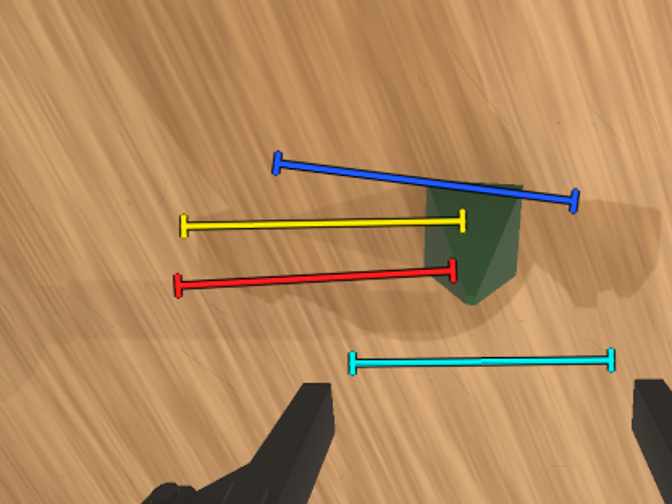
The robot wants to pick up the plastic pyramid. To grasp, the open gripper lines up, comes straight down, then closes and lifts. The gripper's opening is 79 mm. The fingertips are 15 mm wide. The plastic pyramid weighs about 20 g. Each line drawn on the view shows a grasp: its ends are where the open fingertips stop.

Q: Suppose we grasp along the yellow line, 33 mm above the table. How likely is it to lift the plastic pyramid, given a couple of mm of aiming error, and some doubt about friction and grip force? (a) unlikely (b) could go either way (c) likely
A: a
